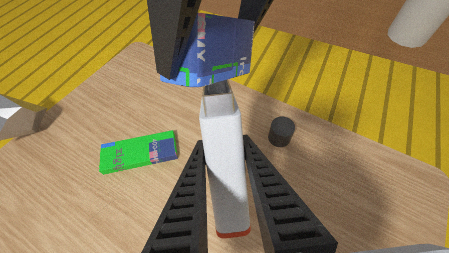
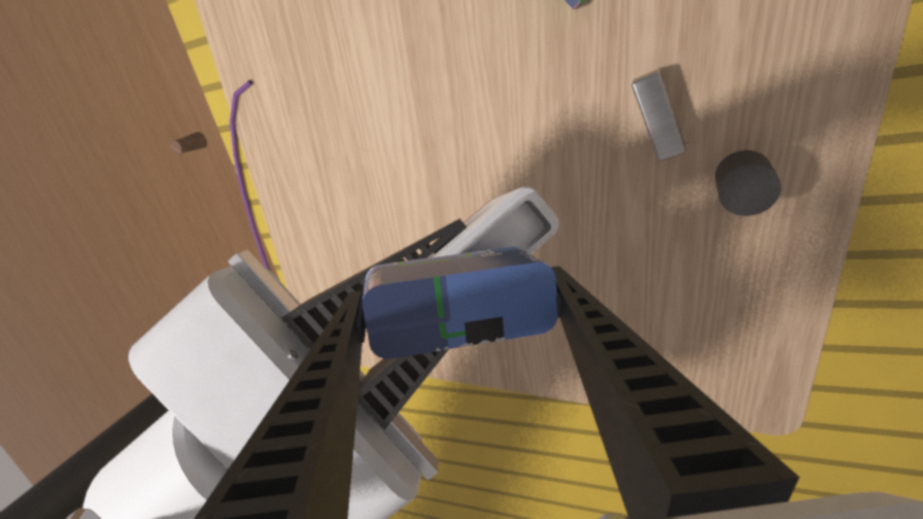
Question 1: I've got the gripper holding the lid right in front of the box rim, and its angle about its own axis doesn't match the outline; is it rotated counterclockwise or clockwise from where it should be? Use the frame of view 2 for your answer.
It's rotated 33° clockwise from where it should be.
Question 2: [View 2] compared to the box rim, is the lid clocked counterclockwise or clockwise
clockwise
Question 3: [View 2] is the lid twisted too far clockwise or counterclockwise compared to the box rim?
clockwise
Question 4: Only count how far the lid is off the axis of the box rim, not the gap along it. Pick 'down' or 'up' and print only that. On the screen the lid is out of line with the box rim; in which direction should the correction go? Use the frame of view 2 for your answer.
up
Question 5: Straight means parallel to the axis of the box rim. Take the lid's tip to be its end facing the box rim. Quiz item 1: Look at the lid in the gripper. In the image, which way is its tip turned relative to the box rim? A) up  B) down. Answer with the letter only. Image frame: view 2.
A
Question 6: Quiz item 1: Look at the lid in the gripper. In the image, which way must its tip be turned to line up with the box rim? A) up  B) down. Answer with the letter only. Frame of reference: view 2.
B
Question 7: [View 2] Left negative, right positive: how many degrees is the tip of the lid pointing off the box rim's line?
-5°
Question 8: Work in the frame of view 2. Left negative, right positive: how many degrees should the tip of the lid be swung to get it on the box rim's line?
5°
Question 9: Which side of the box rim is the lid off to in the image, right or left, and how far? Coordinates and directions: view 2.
Left, 15.6 mm
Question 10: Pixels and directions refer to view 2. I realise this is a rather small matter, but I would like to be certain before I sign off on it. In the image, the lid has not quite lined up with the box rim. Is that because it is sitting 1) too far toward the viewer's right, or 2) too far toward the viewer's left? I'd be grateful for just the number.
2
